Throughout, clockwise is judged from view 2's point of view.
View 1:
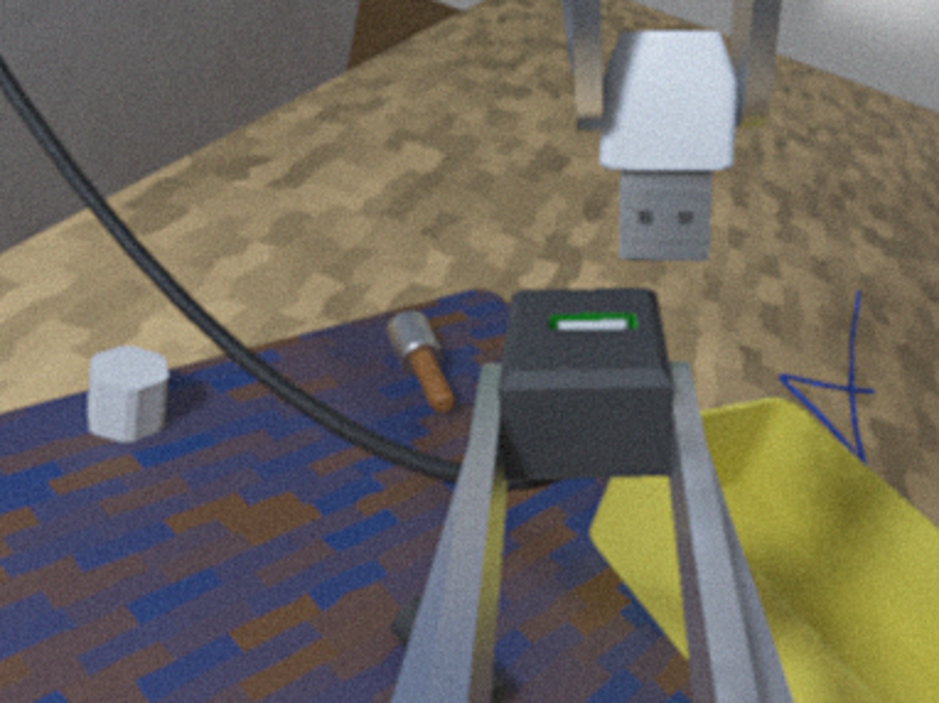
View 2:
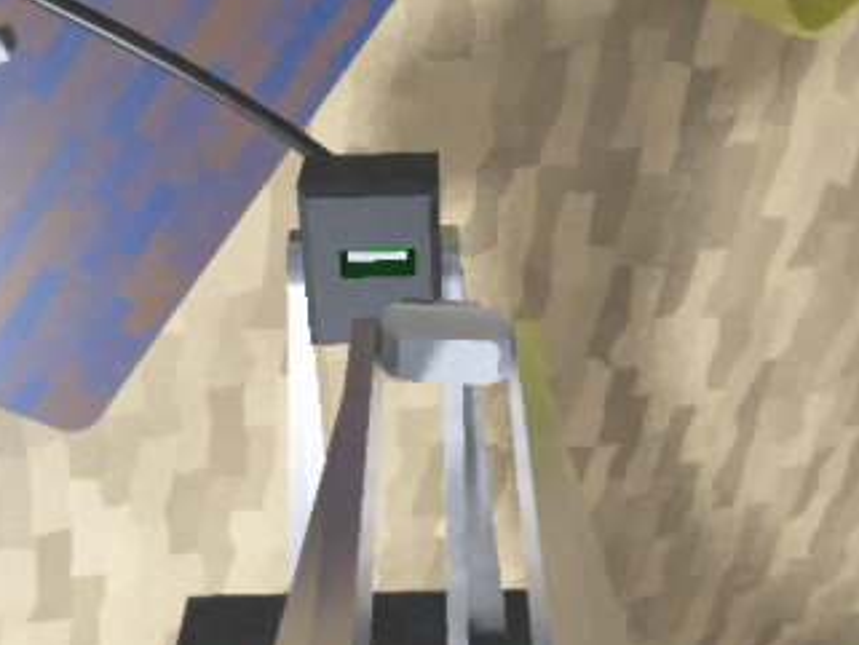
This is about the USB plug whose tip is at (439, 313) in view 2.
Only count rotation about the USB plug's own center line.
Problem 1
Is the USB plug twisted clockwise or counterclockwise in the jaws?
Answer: Clockwise
